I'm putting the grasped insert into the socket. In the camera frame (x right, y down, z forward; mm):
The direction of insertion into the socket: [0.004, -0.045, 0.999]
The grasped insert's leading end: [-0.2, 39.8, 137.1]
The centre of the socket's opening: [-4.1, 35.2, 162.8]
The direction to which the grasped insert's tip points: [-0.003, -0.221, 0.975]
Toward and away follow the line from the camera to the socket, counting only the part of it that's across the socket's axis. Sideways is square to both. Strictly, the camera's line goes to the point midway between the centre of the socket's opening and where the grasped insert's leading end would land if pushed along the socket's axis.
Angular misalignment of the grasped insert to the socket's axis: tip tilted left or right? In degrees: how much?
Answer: 1.0° left

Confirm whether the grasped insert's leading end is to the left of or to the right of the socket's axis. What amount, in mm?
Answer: 4.2 mm right

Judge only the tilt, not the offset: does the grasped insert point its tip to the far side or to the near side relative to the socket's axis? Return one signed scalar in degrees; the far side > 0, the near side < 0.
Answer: -10.2

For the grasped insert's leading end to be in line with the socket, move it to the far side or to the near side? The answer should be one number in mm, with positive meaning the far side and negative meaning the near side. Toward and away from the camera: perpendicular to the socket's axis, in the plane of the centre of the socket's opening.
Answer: -3.2
